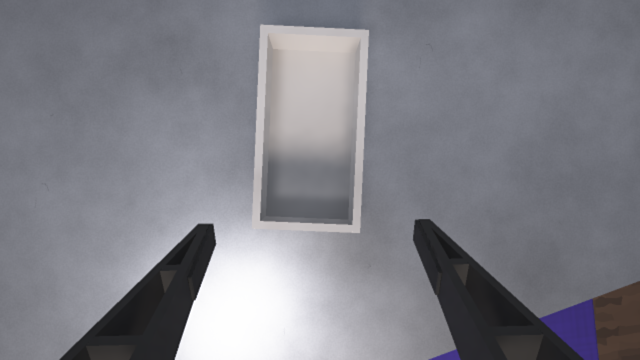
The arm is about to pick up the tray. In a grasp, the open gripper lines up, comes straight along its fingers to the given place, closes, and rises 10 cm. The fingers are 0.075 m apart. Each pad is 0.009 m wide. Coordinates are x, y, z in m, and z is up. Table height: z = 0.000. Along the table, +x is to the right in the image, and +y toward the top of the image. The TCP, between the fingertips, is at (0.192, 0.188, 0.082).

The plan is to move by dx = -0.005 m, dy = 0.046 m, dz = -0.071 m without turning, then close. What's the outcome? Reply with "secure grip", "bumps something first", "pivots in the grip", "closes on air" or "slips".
secure grip

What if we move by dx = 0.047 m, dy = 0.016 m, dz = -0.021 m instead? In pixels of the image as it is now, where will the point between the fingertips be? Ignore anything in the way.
(423, 187)

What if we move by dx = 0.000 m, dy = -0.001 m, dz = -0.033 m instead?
(314, 224)

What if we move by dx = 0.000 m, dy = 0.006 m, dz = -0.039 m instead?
(314, 208)

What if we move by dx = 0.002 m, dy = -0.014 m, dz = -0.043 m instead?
(318, 248)

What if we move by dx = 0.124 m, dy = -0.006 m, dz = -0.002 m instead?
(634, 246)

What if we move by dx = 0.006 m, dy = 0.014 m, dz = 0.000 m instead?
(329, 195)

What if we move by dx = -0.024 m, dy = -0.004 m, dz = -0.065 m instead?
(269, 222)

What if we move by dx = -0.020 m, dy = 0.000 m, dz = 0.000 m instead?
(261, 231)
